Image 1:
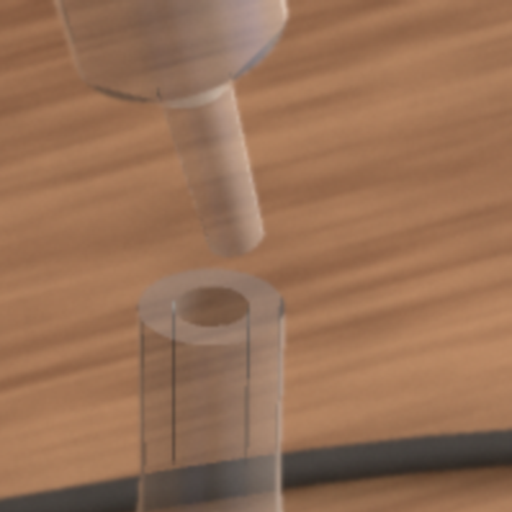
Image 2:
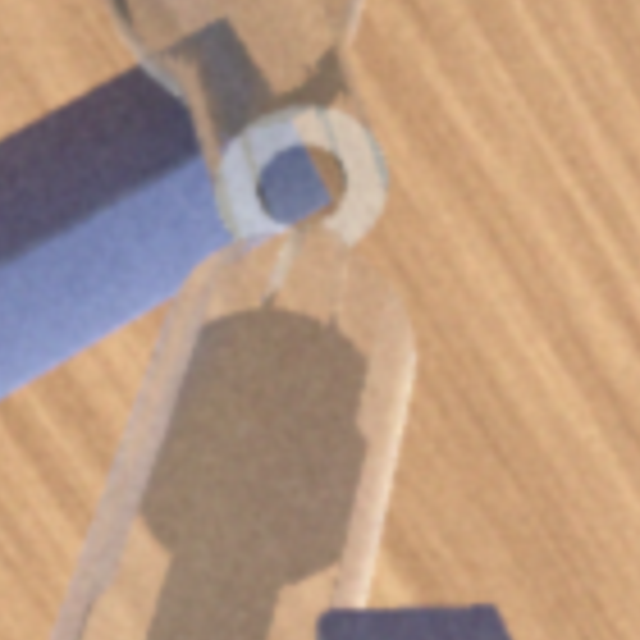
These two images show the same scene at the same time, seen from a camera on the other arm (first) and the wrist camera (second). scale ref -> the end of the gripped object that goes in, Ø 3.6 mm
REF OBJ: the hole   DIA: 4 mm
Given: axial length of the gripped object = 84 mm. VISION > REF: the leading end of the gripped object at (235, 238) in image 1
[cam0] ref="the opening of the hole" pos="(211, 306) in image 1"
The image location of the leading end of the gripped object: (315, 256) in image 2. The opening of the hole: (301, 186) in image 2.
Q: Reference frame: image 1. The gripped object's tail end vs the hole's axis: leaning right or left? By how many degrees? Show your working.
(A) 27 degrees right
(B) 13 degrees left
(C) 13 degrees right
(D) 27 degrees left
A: Tip at (235, 238)
10 mm back along its center line: (191, 75)
If it were straight, that would be at (238, 52)
The difference has a component of 46.6 px left
At about 21.05 px/mm, that's 46.6 / 21.05 = 2.2 mm
Its tail end leans asin(2.2 / 10) = 13° that way, so its tip points right
Answer: B
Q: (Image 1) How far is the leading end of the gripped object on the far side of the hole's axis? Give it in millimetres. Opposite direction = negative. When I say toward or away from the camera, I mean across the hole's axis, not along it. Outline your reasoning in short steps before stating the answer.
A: Image 1: tip at (235, 238), hole at (211, 306)
Image 2: tip at (315, 256), hole at (301, 186)
Let g be the gap along the axis, d the offset away from image 1's camera, and s the offset to the right in image 1
s ≈ 1.2 mm
In image 1 it looks 3.4 mm out along the axis: 0.86 g + 0.51 d = 3.4
In image 2 it looks -0.3 mm across the axis (right is positive): 1.0 d + 0.04 s = -0.3
Solving: g = 4.2 mm, d = -0.3 mm
Answer: -0.3
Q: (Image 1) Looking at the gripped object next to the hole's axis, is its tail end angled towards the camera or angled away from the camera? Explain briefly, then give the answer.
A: If it were straight, the gripped object would be seen about 61° from end-on
It's seen about 52° from end-on
Its tail end leans 61 - 52 = 9° towards the camera, so its tip points away from the camera
Answer: towards
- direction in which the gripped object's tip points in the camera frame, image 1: [0.23, 0.63, 0.74]
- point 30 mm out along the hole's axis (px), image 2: (411, 540)
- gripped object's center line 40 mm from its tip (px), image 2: (213, 615)
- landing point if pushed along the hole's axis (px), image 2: (302, 212)
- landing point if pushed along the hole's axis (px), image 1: (234, 310)
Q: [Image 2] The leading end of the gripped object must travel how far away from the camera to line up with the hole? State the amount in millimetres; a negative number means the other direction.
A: -1.2
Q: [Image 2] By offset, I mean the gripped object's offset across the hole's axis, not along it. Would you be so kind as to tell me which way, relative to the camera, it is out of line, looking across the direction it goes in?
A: Away from the camera
